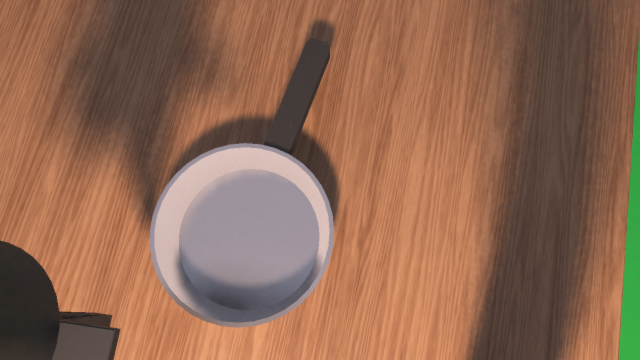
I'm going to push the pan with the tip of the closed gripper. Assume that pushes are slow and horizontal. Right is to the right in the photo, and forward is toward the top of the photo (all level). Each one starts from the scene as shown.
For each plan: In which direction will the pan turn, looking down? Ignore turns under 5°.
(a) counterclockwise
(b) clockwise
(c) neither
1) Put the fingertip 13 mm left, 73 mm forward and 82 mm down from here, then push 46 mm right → c
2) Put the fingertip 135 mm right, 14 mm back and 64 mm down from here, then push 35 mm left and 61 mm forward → c
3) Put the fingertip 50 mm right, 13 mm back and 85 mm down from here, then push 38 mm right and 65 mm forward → a
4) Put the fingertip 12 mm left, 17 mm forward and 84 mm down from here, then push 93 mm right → a
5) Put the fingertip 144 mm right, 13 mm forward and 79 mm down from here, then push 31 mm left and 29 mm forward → c
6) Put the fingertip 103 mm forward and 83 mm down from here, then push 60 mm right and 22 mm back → c
